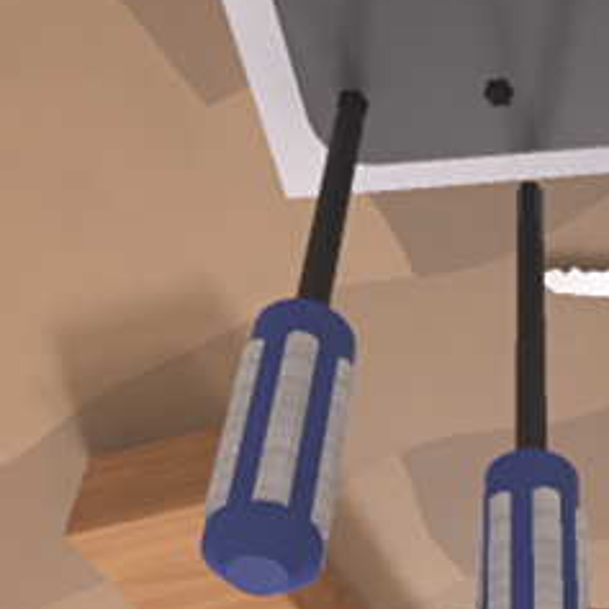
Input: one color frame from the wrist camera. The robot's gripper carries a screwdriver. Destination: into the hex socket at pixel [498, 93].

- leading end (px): [529, 190]
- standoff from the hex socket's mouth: 3.3 mm
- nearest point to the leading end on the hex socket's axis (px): [498, 104]
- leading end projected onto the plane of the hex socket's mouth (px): [530, 179]

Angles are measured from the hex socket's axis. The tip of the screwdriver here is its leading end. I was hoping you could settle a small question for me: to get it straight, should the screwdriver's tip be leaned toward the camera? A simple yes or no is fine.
No

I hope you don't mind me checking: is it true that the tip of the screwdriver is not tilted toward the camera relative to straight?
No

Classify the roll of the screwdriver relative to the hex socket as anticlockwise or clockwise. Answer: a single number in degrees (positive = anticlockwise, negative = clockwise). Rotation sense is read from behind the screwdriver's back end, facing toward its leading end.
-4

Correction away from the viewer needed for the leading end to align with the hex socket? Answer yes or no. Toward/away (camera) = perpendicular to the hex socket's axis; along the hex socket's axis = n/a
no

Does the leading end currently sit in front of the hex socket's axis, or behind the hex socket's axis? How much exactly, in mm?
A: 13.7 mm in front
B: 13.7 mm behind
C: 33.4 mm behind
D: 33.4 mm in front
B
